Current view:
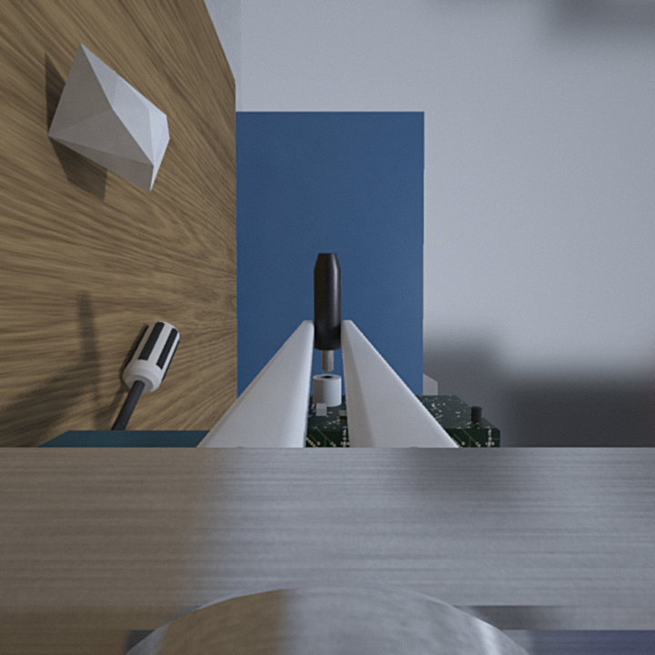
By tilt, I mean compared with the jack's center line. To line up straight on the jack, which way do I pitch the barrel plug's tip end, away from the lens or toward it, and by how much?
Toward the lens, 7°
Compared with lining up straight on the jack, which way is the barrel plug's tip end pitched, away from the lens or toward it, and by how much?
Away from the lens, 7°
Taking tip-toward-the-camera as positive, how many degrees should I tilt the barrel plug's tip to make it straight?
7 degrees
